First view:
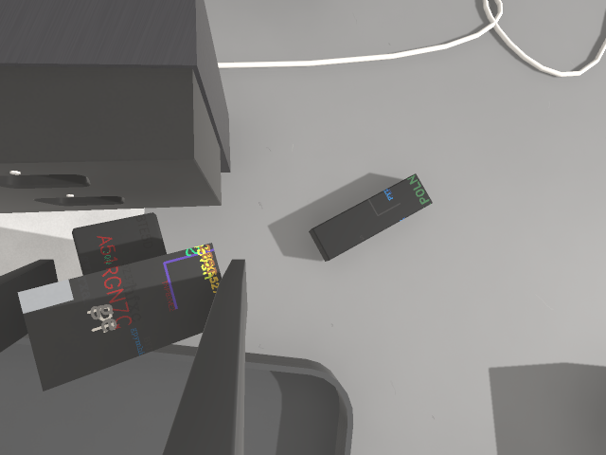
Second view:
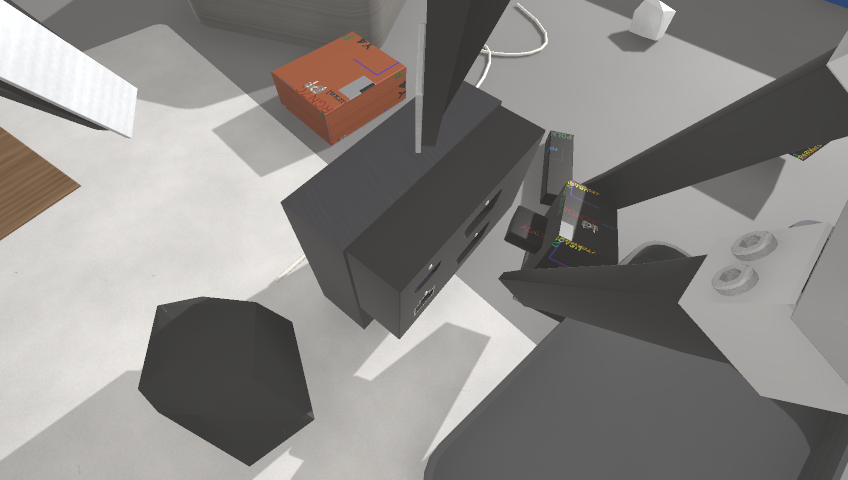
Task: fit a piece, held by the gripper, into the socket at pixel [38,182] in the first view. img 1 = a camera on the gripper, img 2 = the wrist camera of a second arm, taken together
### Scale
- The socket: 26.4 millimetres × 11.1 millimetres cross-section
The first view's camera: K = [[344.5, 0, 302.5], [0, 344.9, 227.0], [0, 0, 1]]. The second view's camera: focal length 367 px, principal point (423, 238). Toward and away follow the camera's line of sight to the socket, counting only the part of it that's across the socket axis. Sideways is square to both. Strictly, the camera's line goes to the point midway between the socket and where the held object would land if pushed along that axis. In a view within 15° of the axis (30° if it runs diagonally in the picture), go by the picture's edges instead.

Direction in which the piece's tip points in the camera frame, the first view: [-0.27, -0.96, 0.03]
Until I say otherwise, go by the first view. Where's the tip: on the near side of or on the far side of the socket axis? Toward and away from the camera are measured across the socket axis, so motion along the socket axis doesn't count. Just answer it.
Far side
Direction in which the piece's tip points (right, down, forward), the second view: [-0.89, -0.44, 0.11]
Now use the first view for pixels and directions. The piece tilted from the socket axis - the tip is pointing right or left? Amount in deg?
14° left
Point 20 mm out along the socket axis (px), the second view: (523, 242)
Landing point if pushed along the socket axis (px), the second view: (493, 212)
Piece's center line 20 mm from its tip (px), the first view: (132, 283)
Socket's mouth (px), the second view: (482, 215)
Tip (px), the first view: (115, 221)
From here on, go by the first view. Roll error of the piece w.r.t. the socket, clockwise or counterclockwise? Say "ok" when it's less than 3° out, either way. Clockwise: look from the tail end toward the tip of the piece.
Clockwise
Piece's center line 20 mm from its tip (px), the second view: (551, 242)
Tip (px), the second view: (510, 223)
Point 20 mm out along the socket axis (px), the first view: (35, 255)
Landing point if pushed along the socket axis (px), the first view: (116, 192)
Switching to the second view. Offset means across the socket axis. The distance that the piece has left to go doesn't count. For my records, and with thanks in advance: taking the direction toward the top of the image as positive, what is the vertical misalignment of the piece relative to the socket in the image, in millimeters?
+3.8 mm
